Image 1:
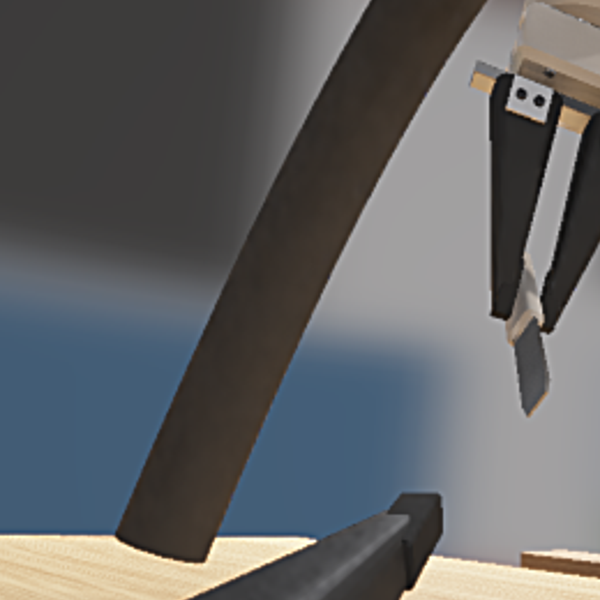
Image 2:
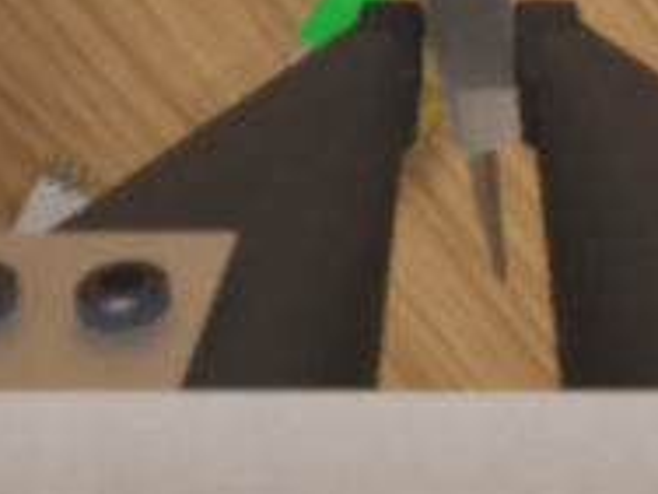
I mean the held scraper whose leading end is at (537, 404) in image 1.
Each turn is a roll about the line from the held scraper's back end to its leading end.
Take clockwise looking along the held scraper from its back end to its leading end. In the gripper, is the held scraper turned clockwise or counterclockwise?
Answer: Counterclockwise

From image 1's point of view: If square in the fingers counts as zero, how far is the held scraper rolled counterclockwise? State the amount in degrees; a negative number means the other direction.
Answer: -14.7

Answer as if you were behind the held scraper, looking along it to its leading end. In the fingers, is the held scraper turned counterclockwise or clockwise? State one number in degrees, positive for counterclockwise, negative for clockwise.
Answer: 14.7

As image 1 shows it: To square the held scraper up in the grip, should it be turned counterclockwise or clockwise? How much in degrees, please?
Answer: Counterclockwise, 14.7°
